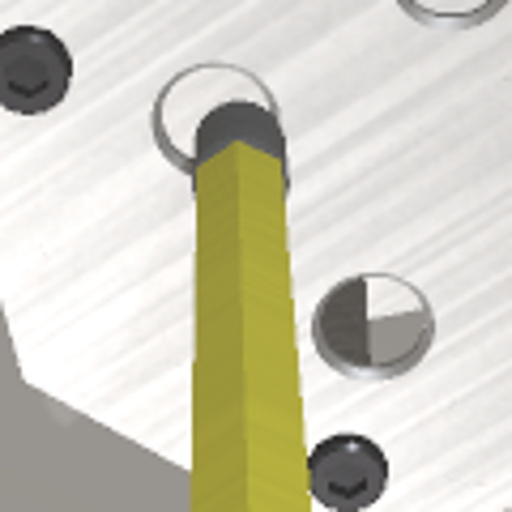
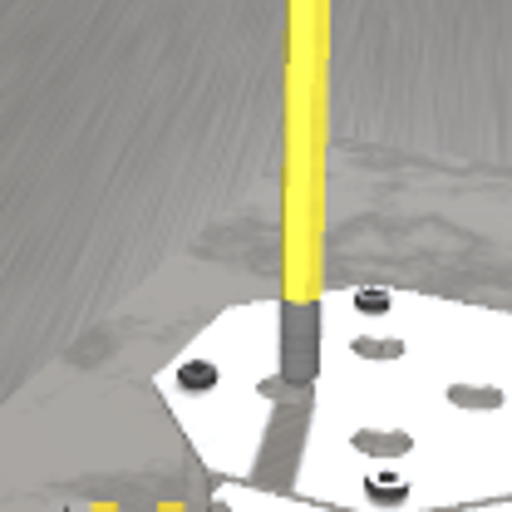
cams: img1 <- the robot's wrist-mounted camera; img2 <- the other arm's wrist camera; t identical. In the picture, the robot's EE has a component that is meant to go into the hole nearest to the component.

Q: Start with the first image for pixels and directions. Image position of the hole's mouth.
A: [215, 122]

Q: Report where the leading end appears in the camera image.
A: [239, 143]

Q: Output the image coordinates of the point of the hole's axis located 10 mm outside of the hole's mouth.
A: [214, 177]

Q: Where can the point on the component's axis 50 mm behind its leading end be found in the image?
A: [245, 324]

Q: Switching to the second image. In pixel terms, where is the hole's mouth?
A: [286, 388]

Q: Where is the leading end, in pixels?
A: [298, 380]

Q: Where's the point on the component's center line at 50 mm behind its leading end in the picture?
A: [305, 74]

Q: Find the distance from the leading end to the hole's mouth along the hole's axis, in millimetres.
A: 2 mm

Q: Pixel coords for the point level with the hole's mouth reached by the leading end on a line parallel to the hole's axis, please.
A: [298, 390]

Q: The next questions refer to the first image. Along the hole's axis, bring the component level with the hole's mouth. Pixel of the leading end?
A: [239, 132]

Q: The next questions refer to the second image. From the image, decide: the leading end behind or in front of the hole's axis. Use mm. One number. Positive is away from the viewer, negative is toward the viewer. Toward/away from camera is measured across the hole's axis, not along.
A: -1

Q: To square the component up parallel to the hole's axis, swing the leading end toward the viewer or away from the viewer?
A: Away

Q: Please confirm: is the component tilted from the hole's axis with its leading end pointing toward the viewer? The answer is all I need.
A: Yes

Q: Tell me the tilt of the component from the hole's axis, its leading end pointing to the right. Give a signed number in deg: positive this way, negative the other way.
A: 1

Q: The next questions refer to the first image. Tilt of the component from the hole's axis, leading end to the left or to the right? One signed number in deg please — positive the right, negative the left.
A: -1

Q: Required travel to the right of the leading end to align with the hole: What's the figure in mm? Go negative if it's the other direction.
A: -2

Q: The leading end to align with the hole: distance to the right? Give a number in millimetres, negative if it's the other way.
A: -2
